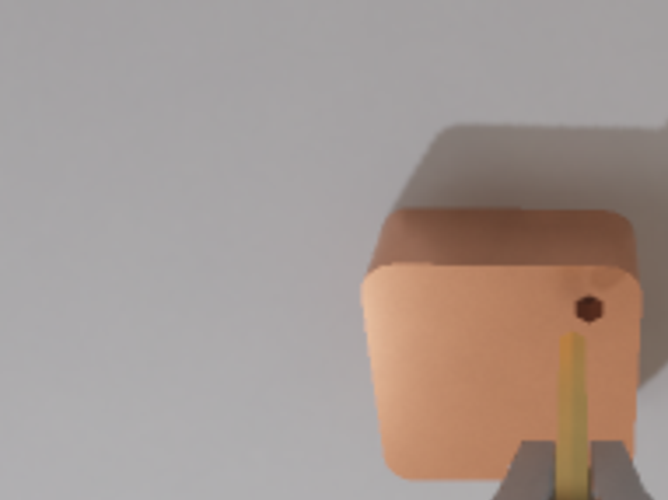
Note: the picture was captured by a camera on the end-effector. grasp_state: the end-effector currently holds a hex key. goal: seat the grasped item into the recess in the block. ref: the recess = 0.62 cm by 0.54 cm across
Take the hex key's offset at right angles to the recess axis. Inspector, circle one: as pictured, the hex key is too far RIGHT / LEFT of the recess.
Left
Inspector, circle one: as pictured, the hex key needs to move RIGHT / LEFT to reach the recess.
Right
